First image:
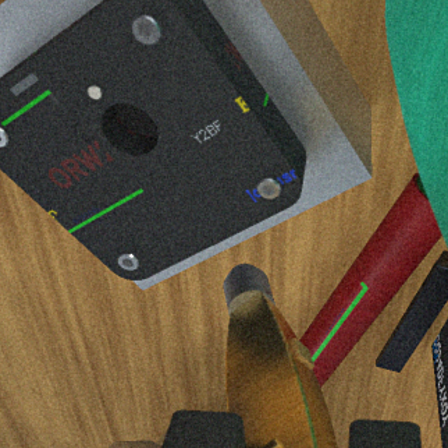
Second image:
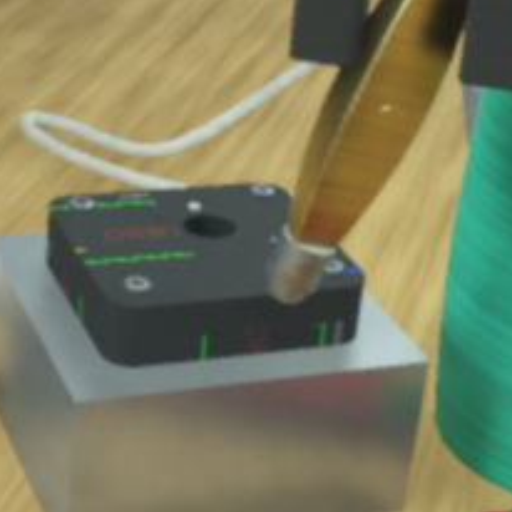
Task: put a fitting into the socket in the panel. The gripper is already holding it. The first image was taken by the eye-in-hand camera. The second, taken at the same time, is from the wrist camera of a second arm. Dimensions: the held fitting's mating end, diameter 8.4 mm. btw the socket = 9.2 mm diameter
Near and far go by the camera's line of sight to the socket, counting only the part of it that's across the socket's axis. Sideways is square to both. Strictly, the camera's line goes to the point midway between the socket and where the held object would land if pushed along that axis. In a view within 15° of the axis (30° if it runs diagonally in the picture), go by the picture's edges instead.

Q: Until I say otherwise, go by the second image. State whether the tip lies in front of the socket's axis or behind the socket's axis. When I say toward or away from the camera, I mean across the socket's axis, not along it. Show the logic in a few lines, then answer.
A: The second image: tip at [283, 293], socket at [209, 225]
The first image: tip at [243, 275], socket at [129, 130]
Let g be the gap along the axis, d the offset away from the second image's camera, and s the offset to the right in the second image
s ≈ 13.1 mm
In the second image it looks -9.2 mm out along the axis: 0.91 g + 0.42 d - 0.01 s = -9.2
In the first image it looks 11.3 mm out along the axis: 0.56 g - 0.58 d - 0.59 s = 11.3
Solving: g = 3.6 mm, d = -29.4 mm
Answer: In front
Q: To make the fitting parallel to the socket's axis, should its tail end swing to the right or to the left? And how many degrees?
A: Left, 17°
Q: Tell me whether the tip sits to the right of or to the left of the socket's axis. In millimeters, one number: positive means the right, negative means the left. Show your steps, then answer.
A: Tip at [283, 293], socket at [209, 225]
Gap along the axis ≈ 3.8 mm
Pushed straight in, it lands at [280, 314]
Its miss has a component of 80.4 px to the right
Scale that way ≈ 6.13 px/mm
Offset = 80.4 / 6.13 = 13.1 mm
Answer: +13.1
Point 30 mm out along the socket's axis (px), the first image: [60, 241]
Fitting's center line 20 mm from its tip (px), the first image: [261, 347]
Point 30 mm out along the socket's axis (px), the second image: [225, 59]
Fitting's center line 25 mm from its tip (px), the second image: [351, 155]
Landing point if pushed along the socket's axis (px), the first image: [246, 262]
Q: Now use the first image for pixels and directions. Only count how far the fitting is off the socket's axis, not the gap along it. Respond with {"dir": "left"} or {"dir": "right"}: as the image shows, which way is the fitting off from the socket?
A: {"dir": "right"}
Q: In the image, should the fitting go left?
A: Yes
